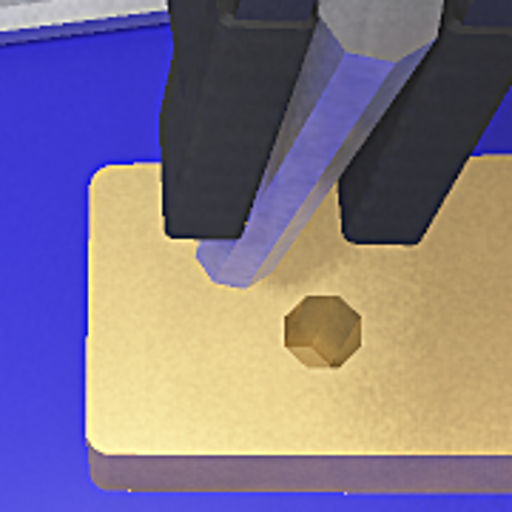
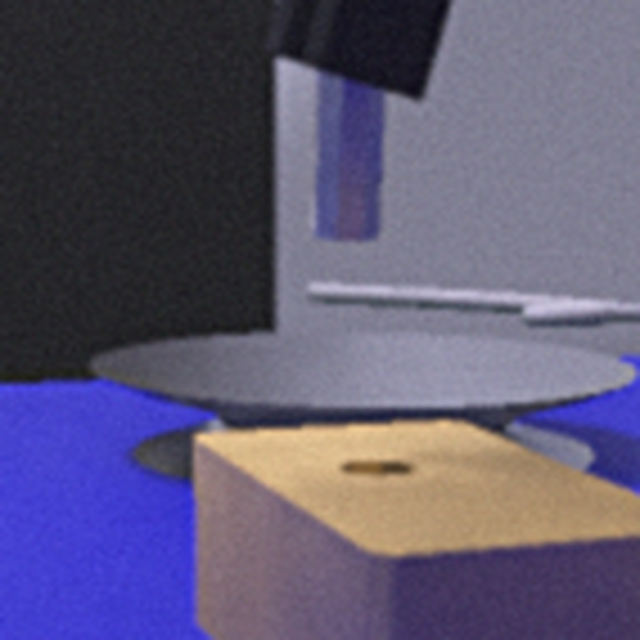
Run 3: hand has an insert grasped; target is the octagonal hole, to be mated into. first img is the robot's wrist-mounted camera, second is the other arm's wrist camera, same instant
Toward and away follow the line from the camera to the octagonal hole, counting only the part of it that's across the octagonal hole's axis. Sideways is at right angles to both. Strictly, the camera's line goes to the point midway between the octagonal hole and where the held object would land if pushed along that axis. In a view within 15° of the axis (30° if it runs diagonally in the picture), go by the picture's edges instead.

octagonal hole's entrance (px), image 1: (322, 331)
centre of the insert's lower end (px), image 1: (236, 249)
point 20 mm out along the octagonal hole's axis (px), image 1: (355, 272)
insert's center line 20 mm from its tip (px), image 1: (288, 161)
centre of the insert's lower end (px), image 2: (345, 235)
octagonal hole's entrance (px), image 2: (378, 467)
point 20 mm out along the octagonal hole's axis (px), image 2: (380, 301)
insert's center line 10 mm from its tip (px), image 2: (348, 154)
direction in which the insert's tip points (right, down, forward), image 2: [-0.07, 0.96, 0.28]
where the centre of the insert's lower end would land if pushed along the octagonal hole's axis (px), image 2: (343, 448)
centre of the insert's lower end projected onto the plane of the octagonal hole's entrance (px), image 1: (214, 331)
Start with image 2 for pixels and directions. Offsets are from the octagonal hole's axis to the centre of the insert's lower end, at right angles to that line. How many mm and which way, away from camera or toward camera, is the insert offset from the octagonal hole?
12 mm away from the camera.
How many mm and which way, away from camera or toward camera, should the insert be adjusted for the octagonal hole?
12 mm toward the camera.
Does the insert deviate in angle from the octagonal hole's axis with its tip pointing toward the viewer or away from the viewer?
away
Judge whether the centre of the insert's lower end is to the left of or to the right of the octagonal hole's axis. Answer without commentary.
left
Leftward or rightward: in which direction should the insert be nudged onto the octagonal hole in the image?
Rightward
